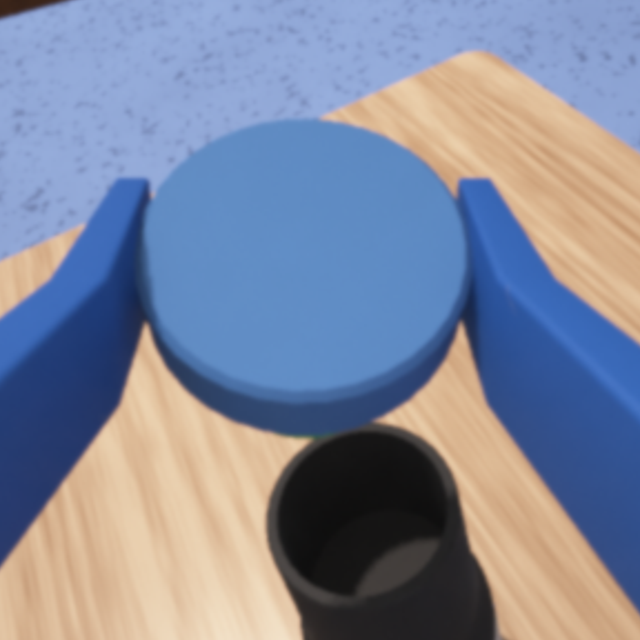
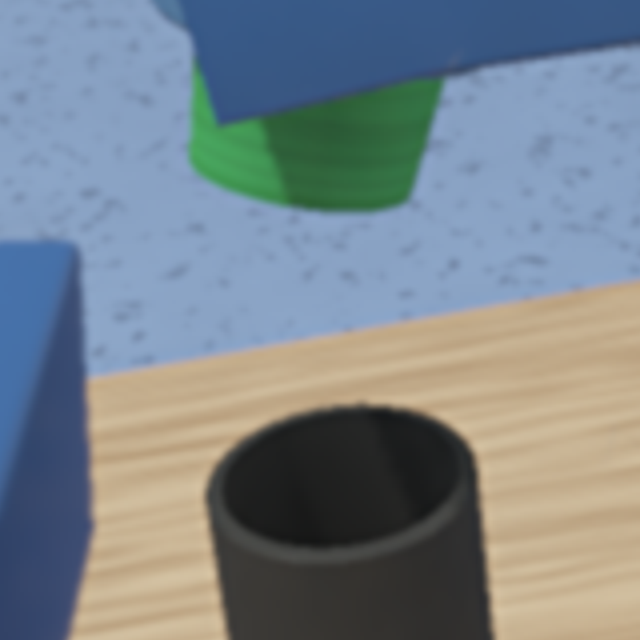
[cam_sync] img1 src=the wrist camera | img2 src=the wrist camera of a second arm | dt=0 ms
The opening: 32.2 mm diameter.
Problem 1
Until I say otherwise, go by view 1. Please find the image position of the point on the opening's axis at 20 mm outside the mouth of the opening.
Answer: x=339, y=444
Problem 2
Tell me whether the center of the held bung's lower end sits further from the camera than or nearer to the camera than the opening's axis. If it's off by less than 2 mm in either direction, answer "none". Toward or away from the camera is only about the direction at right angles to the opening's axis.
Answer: none
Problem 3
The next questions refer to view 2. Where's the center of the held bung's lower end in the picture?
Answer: x=301, y=174
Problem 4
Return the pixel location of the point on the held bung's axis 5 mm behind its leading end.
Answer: x=307, y=136
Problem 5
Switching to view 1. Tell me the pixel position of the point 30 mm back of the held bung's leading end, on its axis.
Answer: x=303, y=238
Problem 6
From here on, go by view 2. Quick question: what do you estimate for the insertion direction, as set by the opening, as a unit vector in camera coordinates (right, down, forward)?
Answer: [0.09, 0.91, 0.41]
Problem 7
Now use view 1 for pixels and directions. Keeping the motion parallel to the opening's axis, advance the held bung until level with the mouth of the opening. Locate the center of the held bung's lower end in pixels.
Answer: x=358, y=507
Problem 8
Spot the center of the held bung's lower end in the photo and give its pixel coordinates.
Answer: x=304, y=349
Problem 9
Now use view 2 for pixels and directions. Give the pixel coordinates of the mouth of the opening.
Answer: x=340, y=476
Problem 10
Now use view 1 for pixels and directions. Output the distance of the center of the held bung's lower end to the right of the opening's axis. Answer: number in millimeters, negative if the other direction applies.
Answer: 0
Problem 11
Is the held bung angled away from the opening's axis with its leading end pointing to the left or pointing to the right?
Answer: Left
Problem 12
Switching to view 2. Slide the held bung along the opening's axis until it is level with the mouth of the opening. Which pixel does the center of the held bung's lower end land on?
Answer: x=340, y=478
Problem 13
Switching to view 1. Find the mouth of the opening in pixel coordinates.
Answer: x=360, y=507
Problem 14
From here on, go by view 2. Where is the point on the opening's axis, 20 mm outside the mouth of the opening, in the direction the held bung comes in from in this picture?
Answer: x=324, y=346
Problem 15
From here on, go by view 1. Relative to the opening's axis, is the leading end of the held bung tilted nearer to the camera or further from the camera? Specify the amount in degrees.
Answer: Further, 16°
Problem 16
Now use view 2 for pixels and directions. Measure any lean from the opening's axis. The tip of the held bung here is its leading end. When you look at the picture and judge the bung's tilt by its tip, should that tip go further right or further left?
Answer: The tip should go further right.
